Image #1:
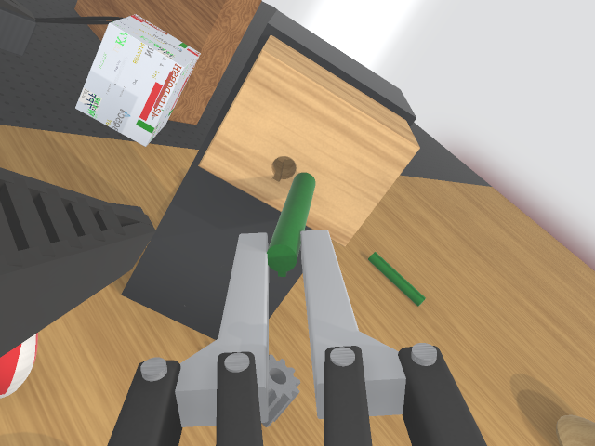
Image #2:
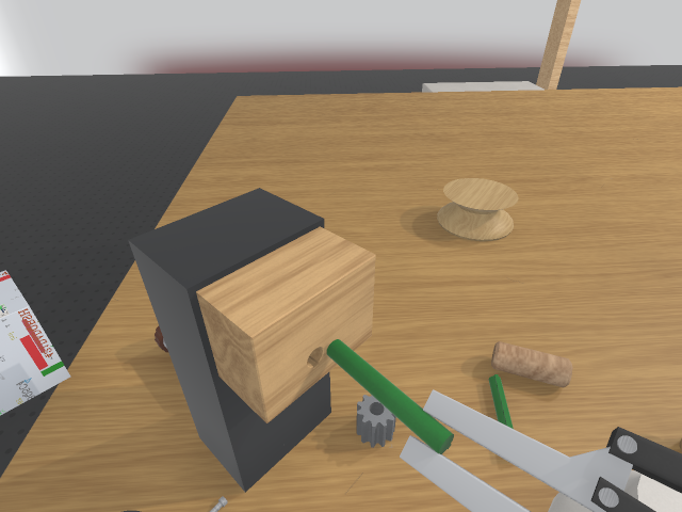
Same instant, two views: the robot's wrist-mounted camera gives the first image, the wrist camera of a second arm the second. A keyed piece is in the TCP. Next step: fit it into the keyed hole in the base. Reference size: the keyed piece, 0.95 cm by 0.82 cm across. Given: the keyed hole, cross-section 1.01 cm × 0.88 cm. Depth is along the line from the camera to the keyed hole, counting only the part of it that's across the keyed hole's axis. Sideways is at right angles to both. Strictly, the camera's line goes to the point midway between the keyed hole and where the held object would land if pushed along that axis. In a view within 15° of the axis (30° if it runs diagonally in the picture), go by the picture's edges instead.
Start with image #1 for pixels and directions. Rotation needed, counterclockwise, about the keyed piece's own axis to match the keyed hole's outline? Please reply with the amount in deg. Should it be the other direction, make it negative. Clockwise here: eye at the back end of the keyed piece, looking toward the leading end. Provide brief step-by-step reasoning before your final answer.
Across its leading end, its midline runs from (293, 182) to (315, 183)
Matched to the keyed hole, that would run from (294, 177) to (313, 189)
So it's rolled about 33° counterclockwise
Answer: -33

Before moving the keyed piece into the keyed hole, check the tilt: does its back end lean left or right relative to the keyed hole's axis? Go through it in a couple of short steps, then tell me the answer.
Leading end at (304, 183)
50 mm back along its center line: (284, 246)
If it were straight, that would be at (299, 255)
The difference has a component of 15.4 px left
At about 3.66 px/mm, that's 15.4 / 3.66 = 4.2 mm
Its back end leans asin(4.2 / 50) = 5° that way, so its leading end points right
Answer: left

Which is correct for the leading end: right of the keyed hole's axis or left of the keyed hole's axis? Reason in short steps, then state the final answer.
Leading end at (304, 183), keyed hole at (283, 168)
Gap along the axis ≈ 1.6 mm
Pushed straight in, it lands at (304, 181)
Its miss has a component of 22.1 px right
Scale that way ≈ 2.78 px/mm
Offset = 22.1 / 2.78 = 7.9 mm
Answer: right

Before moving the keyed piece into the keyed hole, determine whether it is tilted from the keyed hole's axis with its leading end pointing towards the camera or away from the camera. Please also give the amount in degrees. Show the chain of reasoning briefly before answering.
If it were straight, the keyed piece would be seen about 23° from end-on
It's seen about 21° from end-on
Its back end leans 23 - 21 = 2° towards the camera, so its leading end points away from the camera
Answer: away, 2°

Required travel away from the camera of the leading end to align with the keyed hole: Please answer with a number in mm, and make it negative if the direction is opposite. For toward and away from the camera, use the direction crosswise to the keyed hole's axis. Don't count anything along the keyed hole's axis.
-4.0
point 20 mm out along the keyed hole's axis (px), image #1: (279, 191)
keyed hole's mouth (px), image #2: (315, 357)
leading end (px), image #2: (334, 347)
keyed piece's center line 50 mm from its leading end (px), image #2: (429, 430)
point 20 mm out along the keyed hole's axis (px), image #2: (352, 385)
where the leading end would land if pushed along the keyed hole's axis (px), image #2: (331, 345)

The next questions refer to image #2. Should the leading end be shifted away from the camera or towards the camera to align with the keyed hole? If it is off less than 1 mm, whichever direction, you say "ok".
towards

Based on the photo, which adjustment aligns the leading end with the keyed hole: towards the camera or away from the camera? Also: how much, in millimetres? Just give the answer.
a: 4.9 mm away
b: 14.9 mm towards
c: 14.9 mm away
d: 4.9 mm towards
d
